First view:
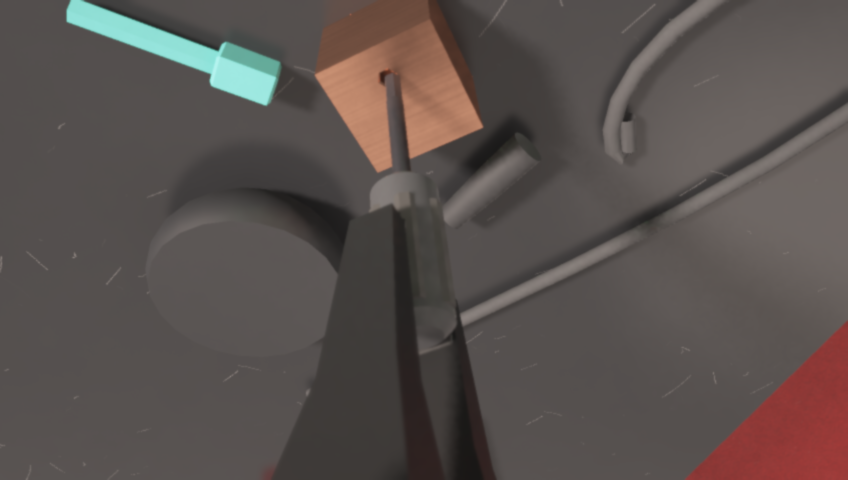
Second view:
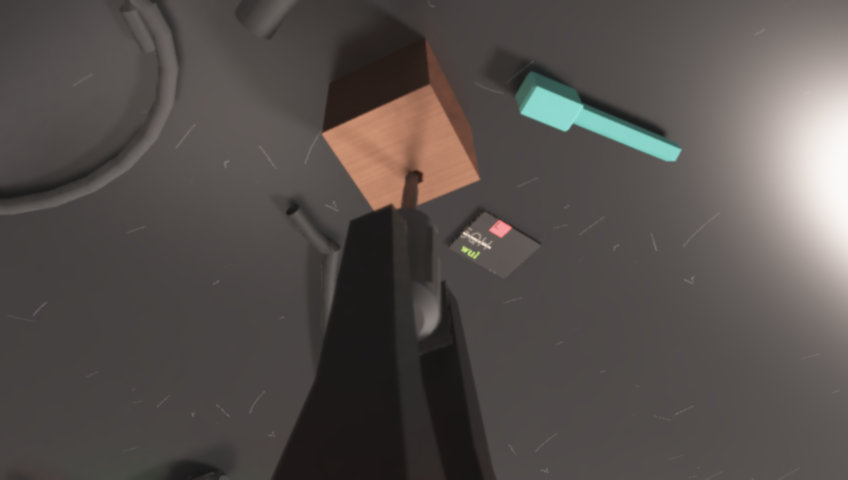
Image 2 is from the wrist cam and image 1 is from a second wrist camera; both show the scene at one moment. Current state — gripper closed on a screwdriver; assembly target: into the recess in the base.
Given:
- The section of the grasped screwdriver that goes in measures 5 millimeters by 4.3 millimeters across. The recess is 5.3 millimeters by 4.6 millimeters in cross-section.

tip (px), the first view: (392, 78)
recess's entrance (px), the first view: (387, 78)
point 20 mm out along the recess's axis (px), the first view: (387, 112)
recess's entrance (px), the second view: (415, 177)
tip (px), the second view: (411, 179)
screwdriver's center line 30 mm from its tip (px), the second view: (408, 216)
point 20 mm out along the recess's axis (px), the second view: (417, 214)
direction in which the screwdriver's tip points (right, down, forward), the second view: [0.02, -0.44, 0.90]
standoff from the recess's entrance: 0.07 cm
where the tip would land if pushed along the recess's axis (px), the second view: (411, 177)
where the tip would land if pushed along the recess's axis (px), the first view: (392, 77)
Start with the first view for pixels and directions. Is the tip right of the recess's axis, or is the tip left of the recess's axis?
right
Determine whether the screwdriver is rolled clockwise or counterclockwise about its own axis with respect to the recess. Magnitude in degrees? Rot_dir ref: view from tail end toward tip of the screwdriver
0°
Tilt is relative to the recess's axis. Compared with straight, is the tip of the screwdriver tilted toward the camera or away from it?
The tip is tilted 14° toward the camera.
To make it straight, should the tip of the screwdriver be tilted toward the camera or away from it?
The tip should be tilted 14° away from the camera.
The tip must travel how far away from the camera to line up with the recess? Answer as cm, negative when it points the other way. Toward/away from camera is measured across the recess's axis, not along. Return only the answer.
+0.03
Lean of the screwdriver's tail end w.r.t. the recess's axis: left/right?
right
